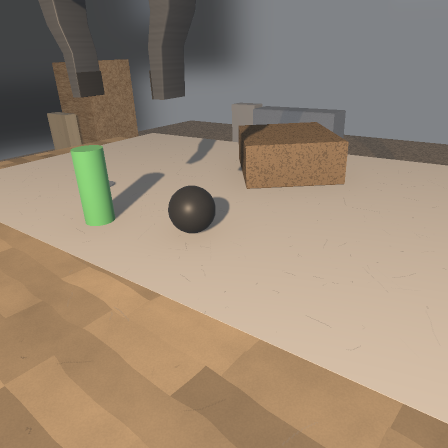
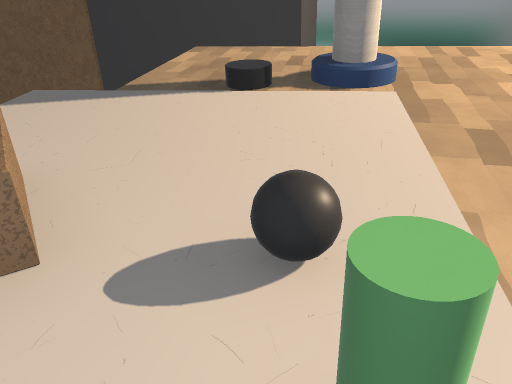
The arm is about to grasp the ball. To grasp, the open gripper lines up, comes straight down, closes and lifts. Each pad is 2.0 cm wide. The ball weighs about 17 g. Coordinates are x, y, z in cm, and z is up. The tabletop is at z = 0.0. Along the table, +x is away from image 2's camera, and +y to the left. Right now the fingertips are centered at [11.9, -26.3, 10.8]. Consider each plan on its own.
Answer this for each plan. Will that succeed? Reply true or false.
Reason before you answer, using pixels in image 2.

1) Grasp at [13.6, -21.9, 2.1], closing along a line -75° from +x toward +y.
Open fingertips: [209, 224] and [353, 199]
Their height above the table: 2.1 cm
Way in: clear.
The fingers overlap it by 1.7 cm from their tips.
Width at the pads: 3.7 cm
Once gripped, the pads press on it about 10° from head-on.
Weight: about 17 g
Center of mass: [295, 215], 0.1 cm horizontally from the middle of where it's gripped
The pads can hold that.
Answer: true

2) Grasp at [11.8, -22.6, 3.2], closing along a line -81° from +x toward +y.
Open fingertips: [221, 219] and [388, 199]
Their height above the table: 3.2 cm
Way in: clear.
The fingers overlap it by 0.4 cm from their tips.
They meet a corner or a slope.
That's too steep for friction to hold.
Answer: false

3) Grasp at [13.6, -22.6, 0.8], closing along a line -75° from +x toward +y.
Open fingertips: [228, 251] and [367, 224]
Their height above the table: 0.8 cm
Way in: clear.
The fingers overlap it by 3.0 cm from their tips.
Width at the pads: 3.7 cm
Once gripped, the pads press on it head-on.
Weight: about 17 g
Center of mass: [295, 215], 0.1 cm horizontally from the middle of where it's gripped
The pads can hold that.
Answer: true
